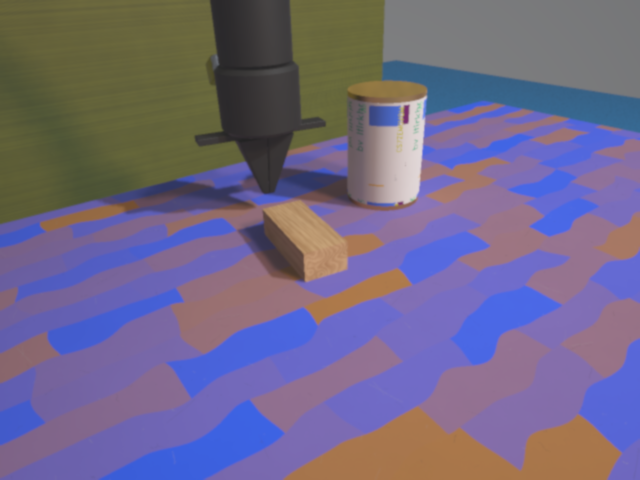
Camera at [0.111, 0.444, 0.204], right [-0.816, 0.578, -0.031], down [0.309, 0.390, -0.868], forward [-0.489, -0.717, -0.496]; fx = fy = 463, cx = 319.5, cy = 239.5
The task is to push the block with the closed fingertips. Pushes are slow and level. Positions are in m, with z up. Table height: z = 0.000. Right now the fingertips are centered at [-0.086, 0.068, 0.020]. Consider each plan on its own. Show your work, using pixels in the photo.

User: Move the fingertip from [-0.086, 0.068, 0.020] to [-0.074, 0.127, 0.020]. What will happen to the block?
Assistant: Center of mass: [302, 237]
Path: [268, 192] to [290, 217]
The line of the push goes through the center of mass.
That leaves almost no lever to turn it.
Answer: It slides along with almost no turn.

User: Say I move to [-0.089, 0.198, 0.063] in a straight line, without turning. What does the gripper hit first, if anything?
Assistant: Path of the gripper's tip: [268, 192] to [353, 193]
Height above the table: 0.020 m to 0.063 m
Nothing is in the way.
Answer: Nothing

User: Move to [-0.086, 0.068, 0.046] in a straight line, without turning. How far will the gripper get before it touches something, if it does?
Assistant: Path of the gripper's tip: [268, 192] to [265, 167]
Height above the table: 0.020 m to 0.046 m
Nothing is in the way.
Answer: All the way
